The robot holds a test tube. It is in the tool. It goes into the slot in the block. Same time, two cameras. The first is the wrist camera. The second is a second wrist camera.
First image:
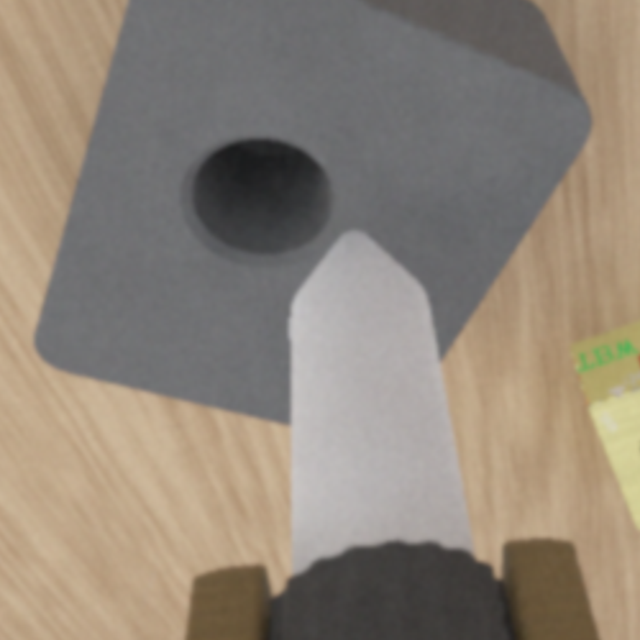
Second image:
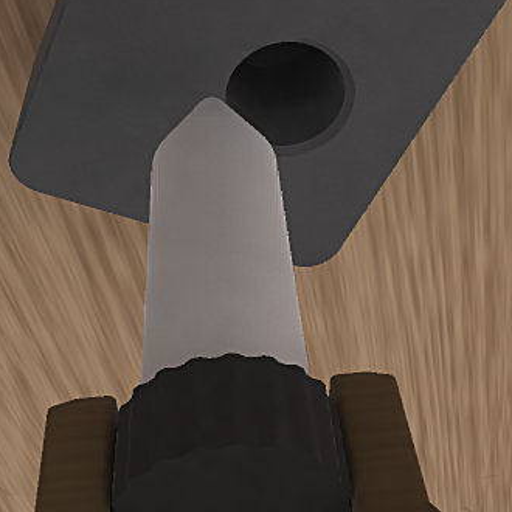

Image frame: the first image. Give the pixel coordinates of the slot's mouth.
[263, 204]
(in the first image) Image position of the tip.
[354, 243]
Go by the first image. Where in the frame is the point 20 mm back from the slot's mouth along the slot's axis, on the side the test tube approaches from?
[257, 276]
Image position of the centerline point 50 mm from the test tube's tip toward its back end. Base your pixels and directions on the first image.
[375, 468]
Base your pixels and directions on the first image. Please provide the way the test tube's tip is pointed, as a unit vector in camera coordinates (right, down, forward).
[-0.12, -0.63, 0.77]
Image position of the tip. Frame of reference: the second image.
[211, 109]
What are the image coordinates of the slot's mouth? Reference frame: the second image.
[286, 100]
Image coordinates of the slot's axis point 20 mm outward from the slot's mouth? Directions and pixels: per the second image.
[300, 157]
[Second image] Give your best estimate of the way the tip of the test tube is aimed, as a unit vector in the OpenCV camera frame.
[-0.08, -0.59, 0.81]
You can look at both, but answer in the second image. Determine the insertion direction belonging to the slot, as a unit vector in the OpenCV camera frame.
[-0.10, -0.57, 0.82]
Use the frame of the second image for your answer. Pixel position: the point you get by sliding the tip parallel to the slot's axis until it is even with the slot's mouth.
[209, 88]
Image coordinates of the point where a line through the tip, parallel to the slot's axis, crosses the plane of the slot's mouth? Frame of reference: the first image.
[352, 217]
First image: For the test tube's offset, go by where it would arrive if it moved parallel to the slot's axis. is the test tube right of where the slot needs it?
yes
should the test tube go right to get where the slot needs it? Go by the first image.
no
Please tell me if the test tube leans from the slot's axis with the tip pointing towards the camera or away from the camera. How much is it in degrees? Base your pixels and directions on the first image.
away, 1°
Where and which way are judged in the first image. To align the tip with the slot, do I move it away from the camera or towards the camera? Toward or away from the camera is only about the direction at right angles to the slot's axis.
towards
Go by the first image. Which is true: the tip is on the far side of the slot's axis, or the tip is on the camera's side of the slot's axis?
far side
